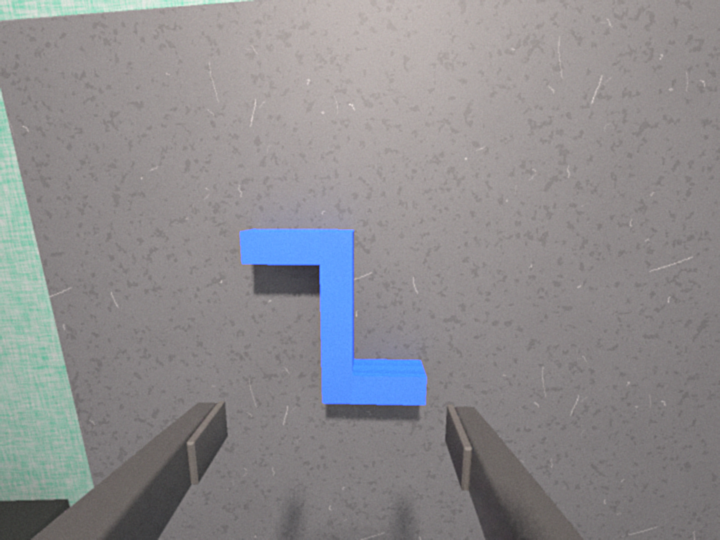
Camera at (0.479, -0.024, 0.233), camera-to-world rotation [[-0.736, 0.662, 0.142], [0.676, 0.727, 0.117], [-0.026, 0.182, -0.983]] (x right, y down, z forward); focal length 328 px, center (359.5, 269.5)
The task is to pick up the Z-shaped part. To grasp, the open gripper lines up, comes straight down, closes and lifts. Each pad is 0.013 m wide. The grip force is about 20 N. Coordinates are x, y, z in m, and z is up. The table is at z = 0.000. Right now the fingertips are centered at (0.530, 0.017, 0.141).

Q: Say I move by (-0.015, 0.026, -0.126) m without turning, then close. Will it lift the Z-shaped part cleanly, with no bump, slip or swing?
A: No.

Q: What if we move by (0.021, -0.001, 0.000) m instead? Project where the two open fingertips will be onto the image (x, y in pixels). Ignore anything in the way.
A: (182, 455) and (393, 459)

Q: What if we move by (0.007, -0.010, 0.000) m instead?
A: (187, 409) and (405, 413)

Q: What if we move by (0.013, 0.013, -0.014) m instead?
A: (244, 438) and (432, 442)

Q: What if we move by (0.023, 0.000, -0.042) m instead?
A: (232, 389) and (384, 392)

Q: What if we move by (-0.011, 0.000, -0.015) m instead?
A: (264, 374) and (459, 377)

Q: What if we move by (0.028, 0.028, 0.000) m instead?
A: (230, 524) and (434, 529)

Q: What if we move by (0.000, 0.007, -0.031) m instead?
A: (272, 382) and (439, 385)
